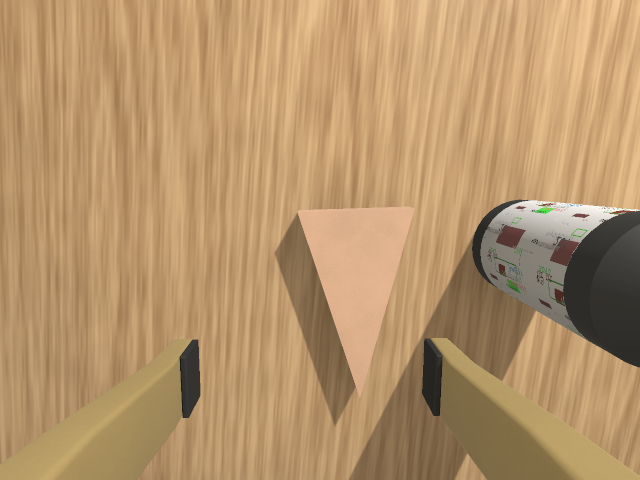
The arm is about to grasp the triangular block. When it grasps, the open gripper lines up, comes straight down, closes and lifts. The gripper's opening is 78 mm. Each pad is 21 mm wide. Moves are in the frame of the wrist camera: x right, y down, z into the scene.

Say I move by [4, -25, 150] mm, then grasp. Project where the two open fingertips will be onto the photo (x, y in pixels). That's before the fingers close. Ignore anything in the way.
[266, 267] and [375, 267]

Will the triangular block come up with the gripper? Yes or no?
No

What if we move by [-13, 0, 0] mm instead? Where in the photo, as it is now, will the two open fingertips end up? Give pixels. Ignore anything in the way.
[161, 366] and [385, 365]

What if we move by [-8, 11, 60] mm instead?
[218, 352] and [376, 352]
